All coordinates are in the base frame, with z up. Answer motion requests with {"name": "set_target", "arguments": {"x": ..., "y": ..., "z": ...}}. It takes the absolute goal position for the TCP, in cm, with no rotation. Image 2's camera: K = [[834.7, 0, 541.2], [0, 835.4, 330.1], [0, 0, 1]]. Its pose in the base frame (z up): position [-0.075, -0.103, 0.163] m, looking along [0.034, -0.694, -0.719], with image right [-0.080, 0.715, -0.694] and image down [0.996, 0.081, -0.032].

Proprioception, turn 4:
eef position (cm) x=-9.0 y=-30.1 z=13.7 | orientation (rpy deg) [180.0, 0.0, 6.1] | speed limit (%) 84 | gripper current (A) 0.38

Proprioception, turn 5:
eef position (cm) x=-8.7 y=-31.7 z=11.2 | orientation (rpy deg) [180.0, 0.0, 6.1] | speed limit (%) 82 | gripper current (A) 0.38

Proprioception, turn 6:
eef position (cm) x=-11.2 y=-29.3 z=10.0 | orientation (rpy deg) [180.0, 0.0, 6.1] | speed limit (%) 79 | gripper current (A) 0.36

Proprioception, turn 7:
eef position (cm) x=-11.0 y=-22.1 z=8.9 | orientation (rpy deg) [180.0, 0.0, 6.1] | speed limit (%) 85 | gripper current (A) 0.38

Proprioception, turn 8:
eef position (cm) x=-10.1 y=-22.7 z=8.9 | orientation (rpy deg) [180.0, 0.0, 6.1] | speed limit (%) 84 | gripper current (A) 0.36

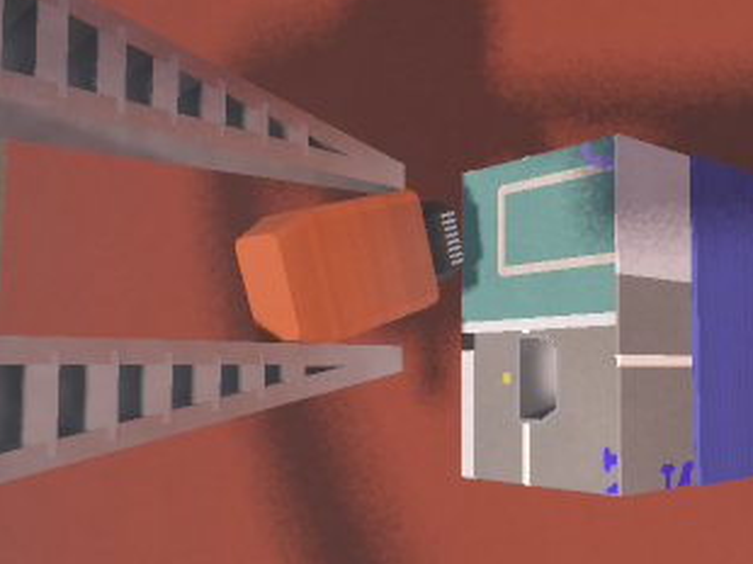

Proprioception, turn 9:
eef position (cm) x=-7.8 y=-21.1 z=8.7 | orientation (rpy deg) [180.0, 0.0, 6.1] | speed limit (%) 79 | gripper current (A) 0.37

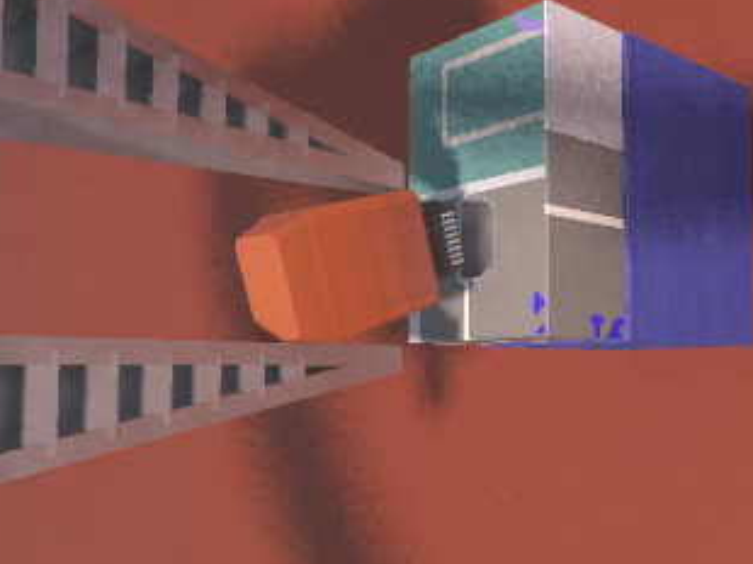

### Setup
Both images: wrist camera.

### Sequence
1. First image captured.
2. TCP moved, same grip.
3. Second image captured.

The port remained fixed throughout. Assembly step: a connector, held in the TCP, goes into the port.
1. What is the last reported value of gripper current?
0.37 A

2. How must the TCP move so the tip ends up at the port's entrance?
{"name": "set_target", "arguments": {"x": -7.9, "y": -21.1, "z": 7.9}}

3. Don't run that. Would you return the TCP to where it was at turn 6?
{"name": "set_target", "arguments": {"x": -11.2, "y": -29.3, "z": 10.0}}
